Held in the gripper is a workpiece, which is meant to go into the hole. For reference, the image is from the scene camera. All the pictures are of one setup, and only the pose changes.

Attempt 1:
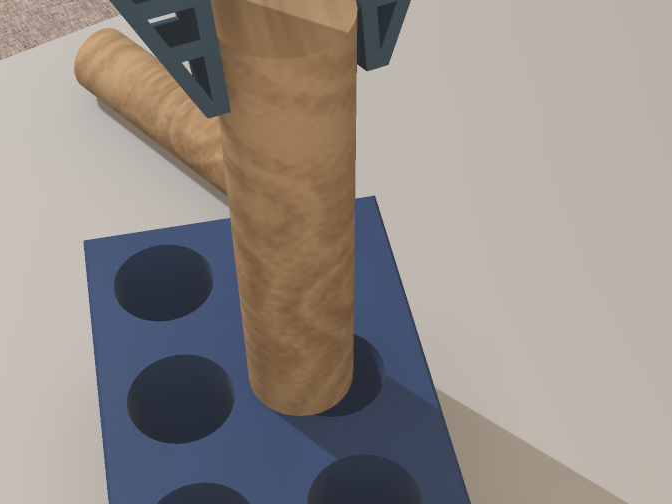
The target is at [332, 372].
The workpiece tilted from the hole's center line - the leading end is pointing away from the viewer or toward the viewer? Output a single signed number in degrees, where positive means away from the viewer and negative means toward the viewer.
0.0
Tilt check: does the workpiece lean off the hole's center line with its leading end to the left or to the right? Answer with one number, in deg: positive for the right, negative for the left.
0.0
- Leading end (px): [301, 372]
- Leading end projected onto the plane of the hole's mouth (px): [301, 372]

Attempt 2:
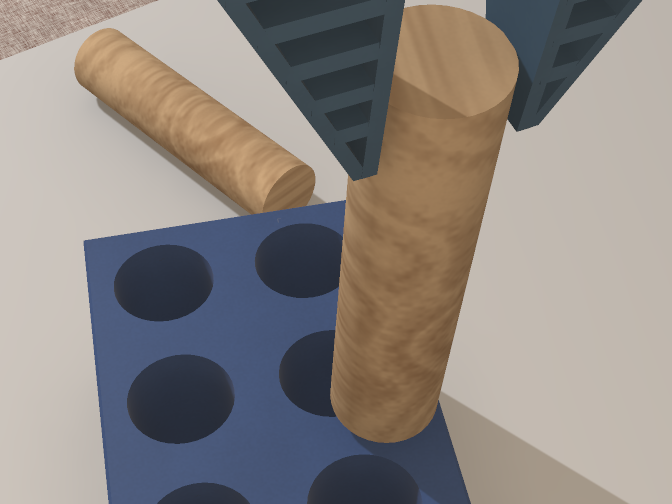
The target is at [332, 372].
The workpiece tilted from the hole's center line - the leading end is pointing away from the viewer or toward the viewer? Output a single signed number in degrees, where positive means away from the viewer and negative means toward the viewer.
+4.0
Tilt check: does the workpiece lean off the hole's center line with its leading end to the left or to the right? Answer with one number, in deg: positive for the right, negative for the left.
-3.0
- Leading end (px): [383, 395]
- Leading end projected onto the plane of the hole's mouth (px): [383, 402]

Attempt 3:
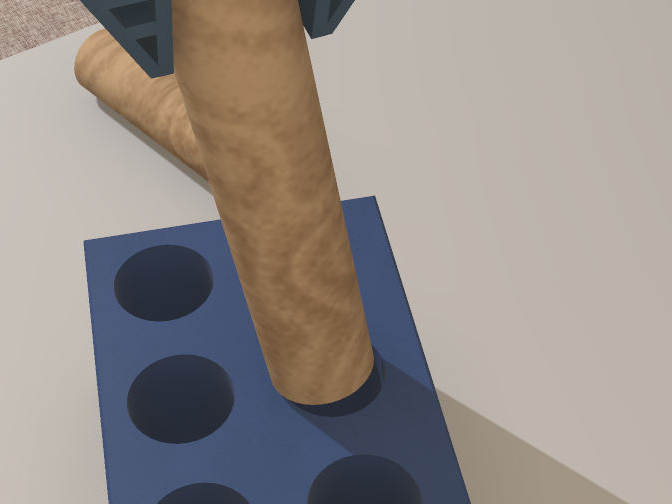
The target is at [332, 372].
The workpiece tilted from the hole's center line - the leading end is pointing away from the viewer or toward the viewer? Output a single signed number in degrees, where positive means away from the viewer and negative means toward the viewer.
-7.7
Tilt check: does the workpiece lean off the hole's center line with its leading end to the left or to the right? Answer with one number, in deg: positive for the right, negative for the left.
+9.2
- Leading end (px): [321, 364]
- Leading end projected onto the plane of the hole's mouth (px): [321, 372]

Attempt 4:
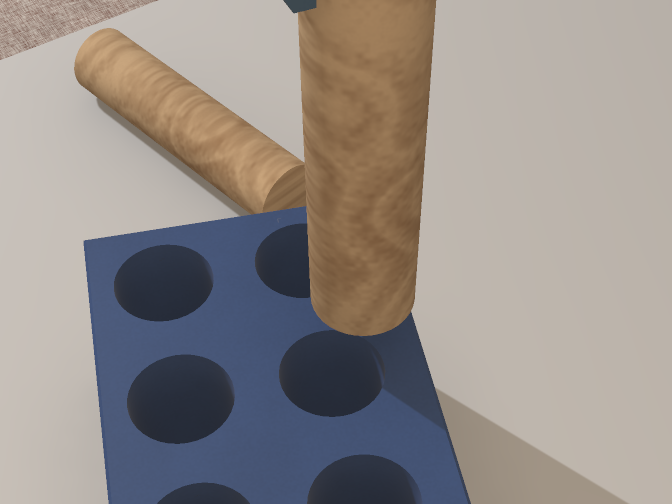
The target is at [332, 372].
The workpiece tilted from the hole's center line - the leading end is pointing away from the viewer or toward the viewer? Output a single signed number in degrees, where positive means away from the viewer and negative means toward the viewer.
-0.1
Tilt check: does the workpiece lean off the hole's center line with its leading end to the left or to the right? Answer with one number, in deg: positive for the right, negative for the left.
+0.3
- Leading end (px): [362, 294]
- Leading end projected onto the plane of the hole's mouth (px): [362, 321]

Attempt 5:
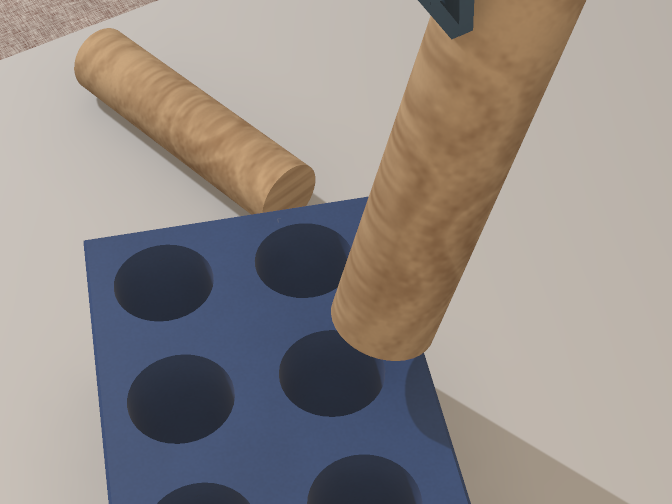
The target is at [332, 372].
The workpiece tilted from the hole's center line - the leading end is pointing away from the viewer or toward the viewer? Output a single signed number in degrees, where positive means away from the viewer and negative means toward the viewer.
-6.3
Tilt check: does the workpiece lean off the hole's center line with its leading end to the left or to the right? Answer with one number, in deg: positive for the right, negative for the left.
-13.9
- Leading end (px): [383, 320]
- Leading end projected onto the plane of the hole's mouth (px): [381, 352]

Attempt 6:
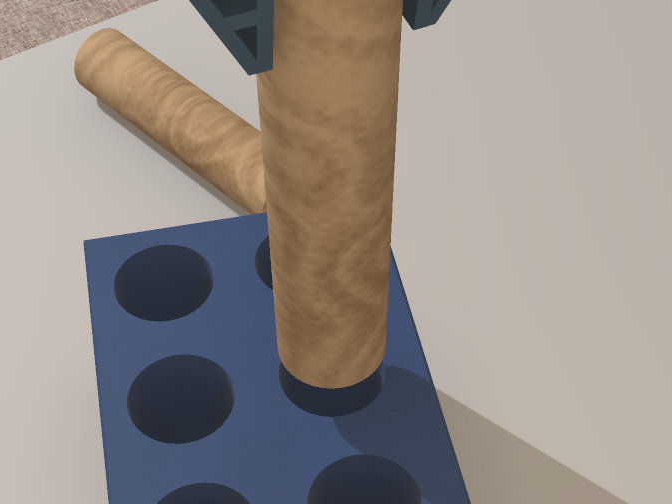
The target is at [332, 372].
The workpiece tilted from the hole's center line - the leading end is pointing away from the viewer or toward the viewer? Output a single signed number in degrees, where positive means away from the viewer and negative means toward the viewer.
0.0
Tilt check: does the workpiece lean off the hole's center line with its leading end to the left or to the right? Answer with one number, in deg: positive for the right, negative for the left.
0.0
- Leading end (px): [331, 343]
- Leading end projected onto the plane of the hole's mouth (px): [332, 372]

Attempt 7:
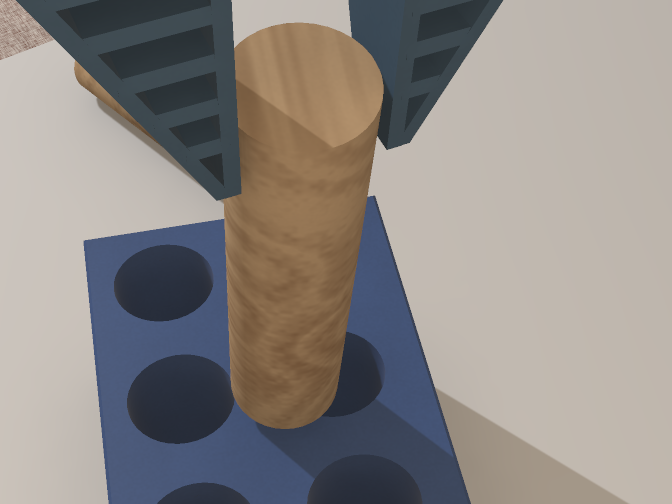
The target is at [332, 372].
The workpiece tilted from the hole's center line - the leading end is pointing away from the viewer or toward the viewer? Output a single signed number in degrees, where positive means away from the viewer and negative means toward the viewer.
+9.5
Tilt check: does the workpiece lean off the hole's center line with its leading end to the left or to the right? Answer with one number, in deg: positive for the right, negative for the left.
-3.6
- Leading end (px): [284, 379]
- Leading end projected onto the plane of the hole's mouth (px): [285, 390]

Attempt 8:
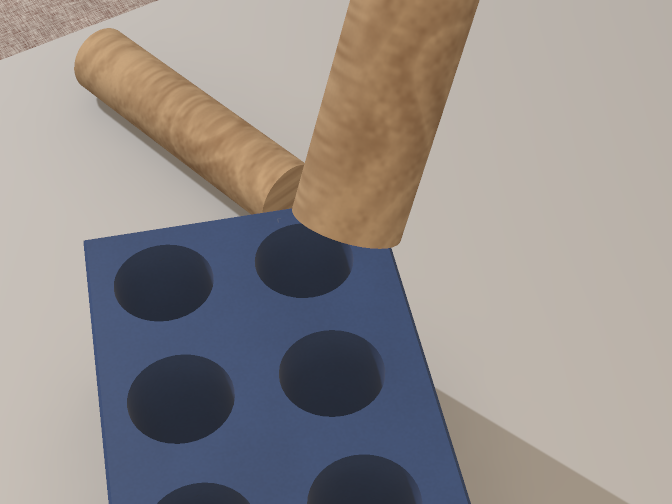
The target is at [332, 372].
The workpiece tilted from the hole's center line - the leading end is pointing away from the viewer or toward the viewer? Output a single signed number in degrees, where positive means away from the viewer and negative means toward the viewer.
-27.3
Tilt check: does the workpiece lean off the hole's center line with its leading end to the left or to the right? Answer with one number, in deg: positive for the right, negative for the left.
-16.1
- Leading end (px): [346, 223]
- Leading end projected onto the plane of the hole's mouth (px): [346, 325]
